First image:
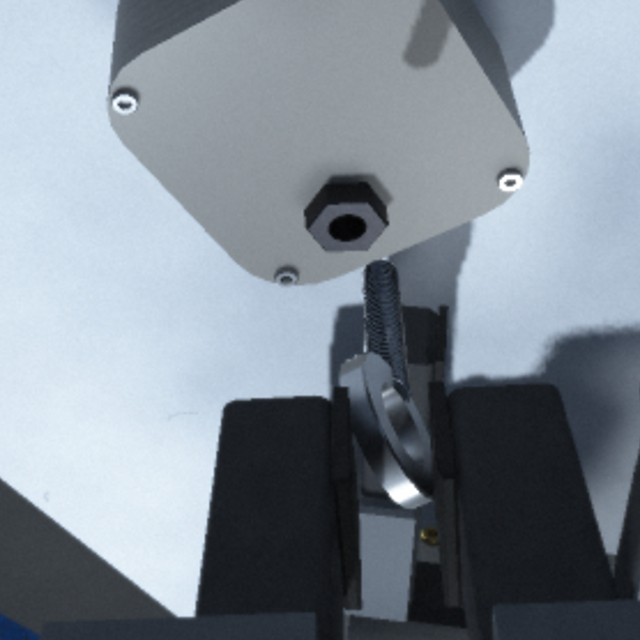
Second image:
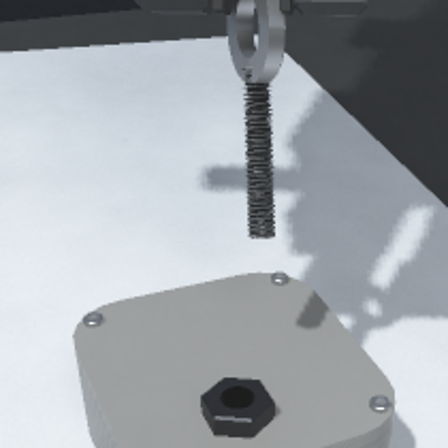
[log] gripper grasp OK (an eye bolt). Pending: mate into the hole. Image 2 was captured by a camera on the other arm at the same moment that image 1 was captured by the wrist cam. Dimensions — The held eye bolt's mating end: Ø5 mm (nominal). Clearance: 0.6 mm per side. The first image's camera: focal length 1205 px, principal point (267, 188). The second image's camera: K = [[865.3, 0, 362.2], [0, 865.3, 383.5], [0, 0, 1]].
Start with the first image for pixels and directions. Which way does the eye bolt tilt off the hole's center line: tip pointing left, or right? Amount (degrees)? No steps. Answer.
Right, 2 deg

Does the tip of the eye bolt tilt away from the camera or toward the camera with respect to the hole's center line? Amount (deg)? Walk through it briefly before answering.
If it were straight, the eye bolt would be seen about 48° from end-on
It's seen about 30° from end-on
Its rear end leans 48 - 30 = 18° toward the camera, so its tip points away from the camera
Answer: Away, 18 deg

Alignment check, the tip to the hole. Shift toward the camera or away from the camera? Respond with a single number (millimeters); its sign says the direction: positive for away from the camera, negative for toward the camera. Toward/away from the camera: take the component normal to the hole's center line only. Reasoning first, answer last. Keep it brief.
The first image: tip at (380, 274), hole at (347, 228)
The second image: tip at (261, 236), hole at (237, 397)
Let g be the gap along the axis, d the offset away from the first image's camera, and s the offset to the right in the first image
s ≈ 4.0 mm
In the first image it looks 6.7 mm out along the axis: 0.72 g + 0.7 d - 0.01 s = 6.7
In the second image it looks 28.0 mm out along the axis: 0.76 g - 0.65 d - 0.03 s = 28.0
Solving: g = 24.1 mm, d = -15.1 mm
Answer: 15.1

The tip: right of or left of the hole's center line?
Right
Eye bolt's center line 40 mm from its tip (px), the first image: (393, 464)
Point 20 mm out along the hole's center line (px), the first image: (357, 325)
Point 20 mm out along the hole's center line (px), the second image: (235, 305)
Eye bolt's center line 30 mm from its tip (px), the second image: (256, 52)
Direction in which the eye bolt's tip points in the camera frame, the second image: [-0.02, 0.93, 0.37]
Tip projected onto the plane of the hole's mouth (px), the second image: (261, 346)
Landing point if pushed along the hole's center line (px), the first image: (364, 154)
